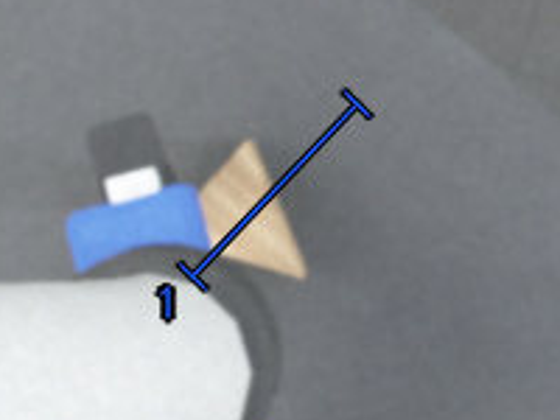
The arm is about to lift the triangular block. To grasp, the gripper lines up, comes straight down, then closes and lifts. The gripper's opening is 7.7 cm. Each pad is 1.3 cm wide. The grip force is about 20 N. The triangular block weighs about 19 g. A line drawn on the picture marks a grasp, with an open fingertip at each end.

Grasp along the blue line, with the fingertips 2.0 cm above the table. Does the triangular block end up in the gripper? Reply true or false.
true
